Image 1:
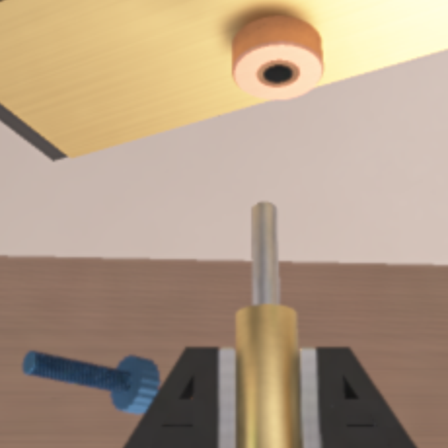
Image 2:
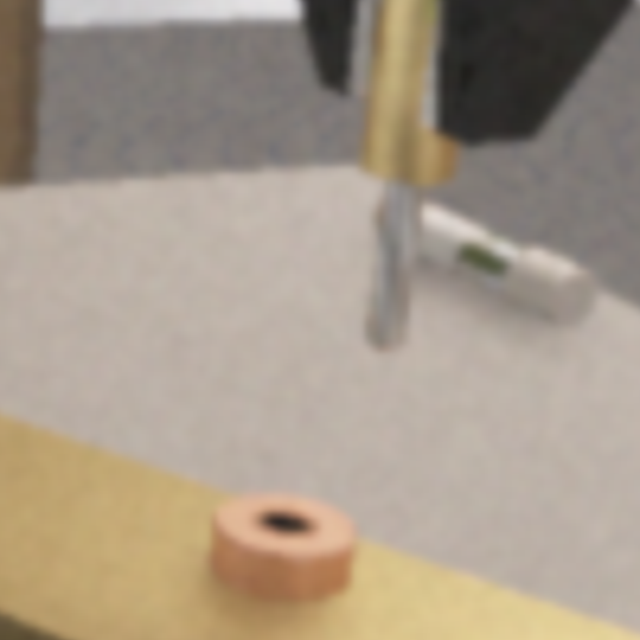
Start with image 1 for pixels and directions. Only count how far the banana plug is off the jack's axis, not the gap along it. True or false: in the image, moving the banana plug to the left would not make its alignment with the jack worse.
False
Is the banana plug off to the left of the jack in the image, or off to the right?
It's off to the left.
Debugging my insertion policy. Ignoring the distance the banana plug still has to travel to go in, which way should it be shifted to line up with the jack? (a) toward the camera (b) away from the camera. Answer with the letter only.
a
